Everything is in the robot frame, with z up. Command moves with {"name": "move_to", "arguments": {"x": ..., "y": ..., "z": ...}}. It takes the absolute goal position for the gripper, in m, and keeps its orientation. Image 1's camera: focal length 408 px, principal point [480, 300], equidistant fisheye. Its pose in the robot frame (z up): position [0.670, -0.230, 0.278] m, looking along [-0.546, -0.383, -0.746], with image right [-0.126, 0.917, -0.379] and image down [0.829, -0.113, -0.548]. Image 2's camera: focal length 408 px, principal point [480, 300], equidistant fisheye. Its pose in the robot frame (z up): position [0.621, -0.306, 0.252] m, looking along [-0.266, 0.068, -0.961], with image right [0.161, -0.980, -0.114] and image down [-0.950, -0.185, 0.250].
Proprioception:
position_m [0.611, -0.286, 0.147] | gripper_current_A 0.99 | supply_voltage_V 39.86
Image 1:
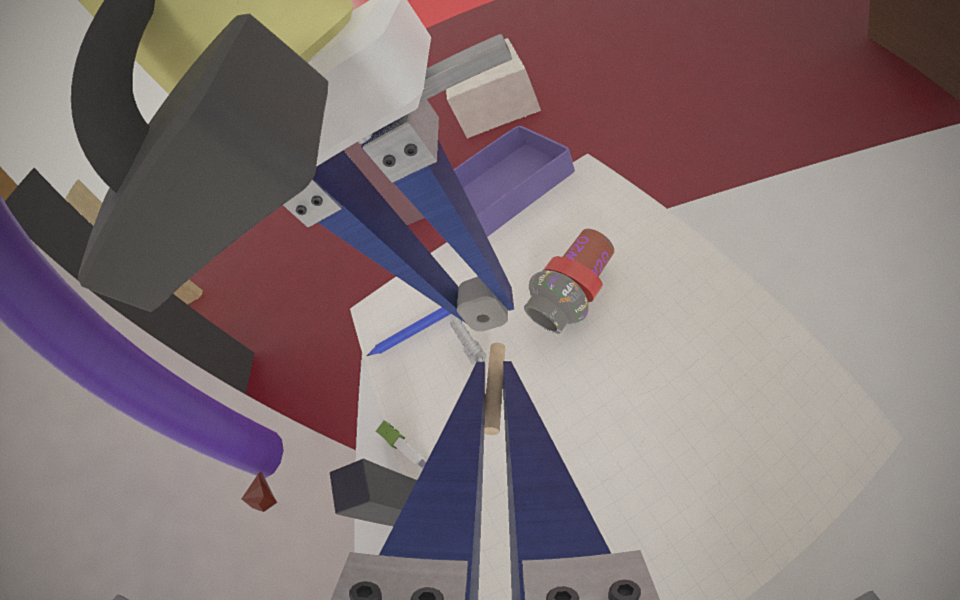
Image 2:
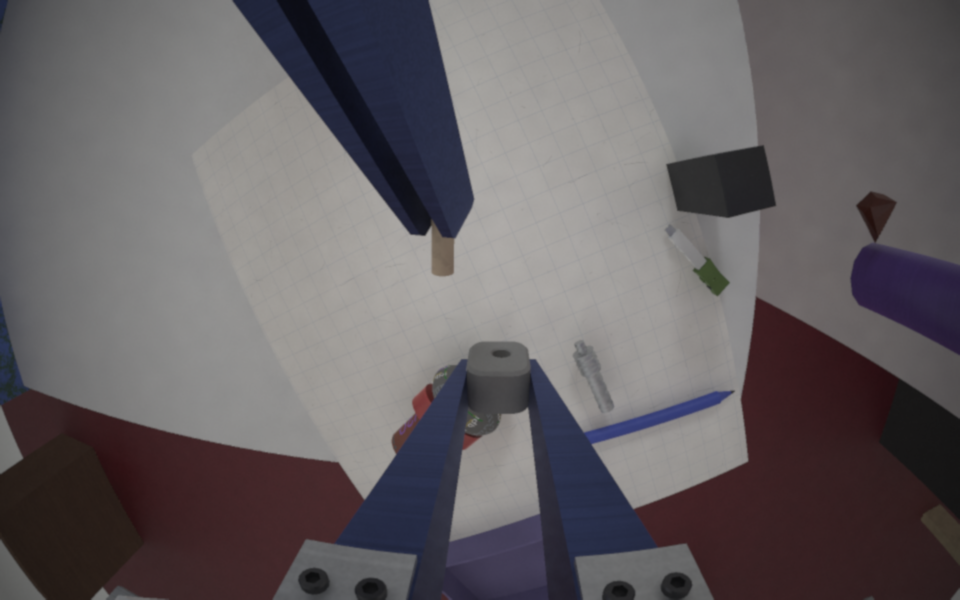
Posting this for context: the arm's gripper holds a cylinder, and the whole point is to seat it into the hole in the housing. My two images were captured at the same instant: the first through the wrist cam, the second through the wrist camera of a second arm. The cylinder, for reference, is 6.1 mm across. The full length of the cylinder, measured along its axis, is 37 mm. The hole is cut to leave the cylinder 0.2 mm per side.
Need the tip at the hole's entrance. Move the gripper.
{"name": "move_to", "arguments": {"x": 0.582, "y": -0.306, "z": 0.123}}

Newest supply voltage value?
39.86 V

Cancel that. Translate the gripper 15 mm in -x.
{"name": "move_to", "arguments": {"x": 0.596, "y": -0.286, "z": 0.147}}
